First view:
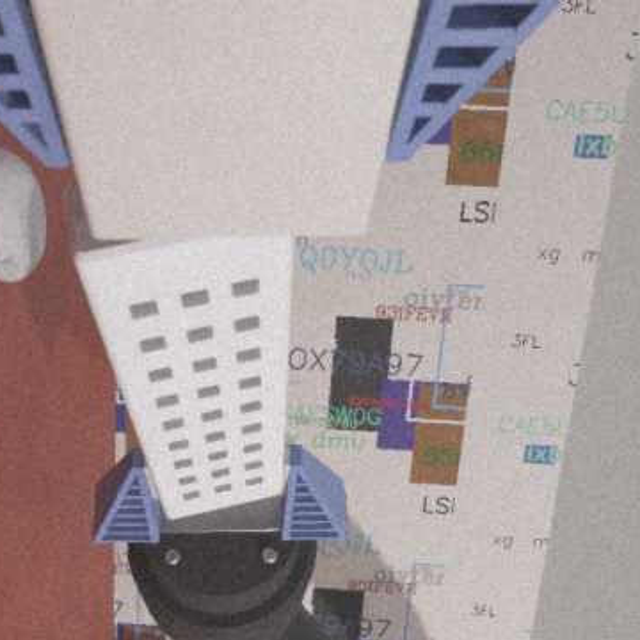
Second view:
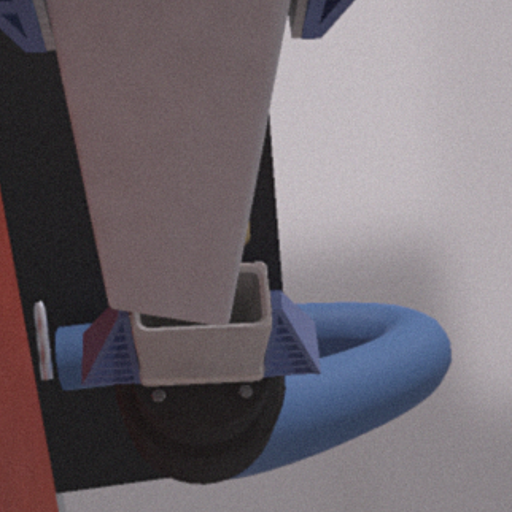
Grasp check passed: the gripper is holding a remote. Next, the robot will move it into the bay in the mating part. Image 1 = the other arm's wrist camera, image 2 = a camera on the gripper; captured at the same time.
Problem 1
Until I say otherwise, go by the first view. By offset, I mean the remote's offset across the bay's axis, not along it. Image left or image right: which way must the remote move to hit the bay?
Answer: Image right
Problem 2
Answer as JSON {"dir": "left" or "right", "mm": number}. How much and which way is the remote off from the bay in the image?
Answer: {"dir": "left", "mm": 8.6}
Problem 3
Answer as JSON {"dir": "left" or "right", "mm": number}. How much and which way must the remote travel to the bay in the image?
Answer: {"dir": "right", "mm": 8.6}
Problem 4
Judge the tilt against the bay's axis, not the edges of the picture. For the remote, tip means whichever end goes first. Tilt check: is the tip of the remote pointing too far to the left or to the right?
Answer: left
